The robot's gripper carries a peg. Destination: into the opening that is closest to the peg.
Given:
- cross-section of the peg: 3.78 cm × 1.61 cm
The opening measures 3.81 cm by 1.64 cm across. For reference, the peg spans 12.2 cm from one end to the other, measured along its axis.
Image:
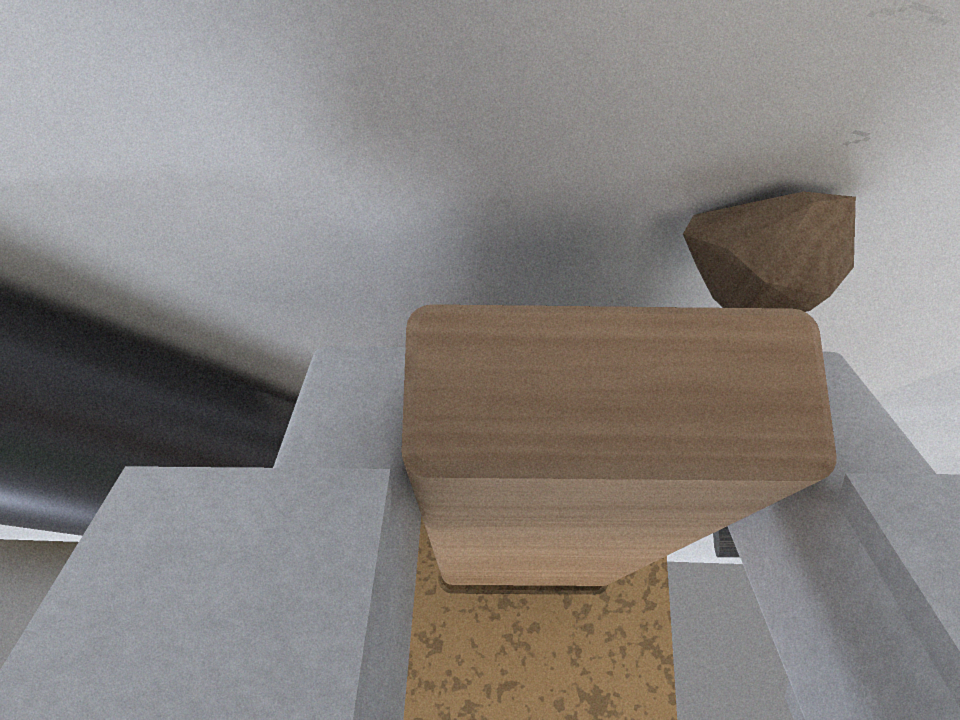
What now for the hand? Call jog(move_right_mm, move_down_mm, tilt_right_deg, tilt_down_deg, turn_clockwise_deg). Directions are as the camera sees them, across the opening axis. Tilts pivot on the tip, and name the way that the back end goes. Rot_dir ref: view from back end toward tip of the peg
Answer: jog(-0.1, -0.1, 0, 0, 0)
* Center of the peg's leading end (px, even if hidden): (526, 548)
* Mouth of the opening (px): (523, 553)
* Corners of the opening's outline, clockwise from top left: (443, 518), (602, 519), (605, 590), (441, 589)
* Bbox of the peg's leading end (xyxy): [447, 517, 607, 580]
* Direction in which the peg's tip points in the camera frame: [-0.01, 0.33, 0.94]
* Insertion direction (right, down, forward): [-0.01, 0.33, 0.94]
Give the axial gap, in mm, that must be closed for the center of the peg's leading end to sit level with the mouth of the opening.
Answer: Unclear when looking along the axis: probably 4 to 26 mm. A look from the side would help.
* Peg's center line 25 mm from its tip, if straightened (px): (535, 533)
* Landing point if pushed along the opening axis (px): (523, 554)
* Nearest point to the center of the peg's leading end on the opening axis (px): (526, 548)
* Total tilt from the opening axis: 0.0 degrees
